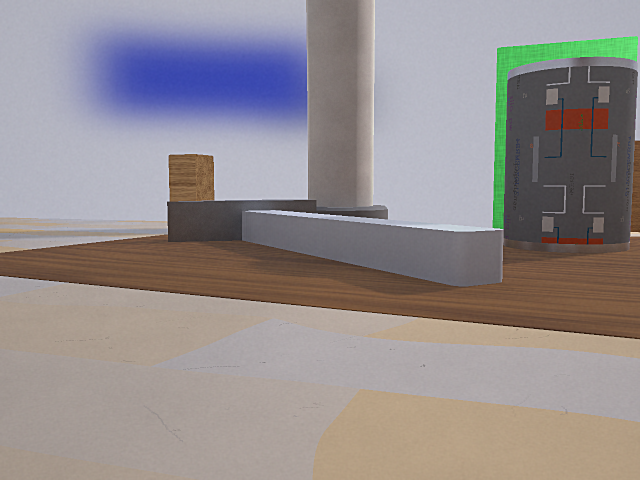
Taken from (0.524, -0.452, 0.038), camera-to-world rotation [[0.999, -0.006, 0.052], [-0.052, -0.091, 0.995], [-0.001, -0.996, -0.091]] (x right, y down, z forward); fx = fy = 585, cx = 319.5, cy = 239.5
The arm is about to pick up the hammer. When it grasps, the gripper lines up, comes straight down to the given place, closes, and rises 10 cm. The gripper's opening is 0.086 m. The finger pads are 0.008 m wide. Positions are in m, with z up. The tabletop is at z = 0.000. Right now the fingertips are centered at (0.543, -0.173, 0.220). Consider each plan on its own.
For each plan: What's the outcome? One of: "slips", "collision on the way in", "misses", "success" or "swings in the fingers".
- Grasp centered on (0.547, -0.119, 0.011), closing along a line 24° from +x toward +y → swings in the fingers
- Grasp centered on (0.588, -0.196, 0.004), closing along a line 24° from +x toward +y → swings in the fingers
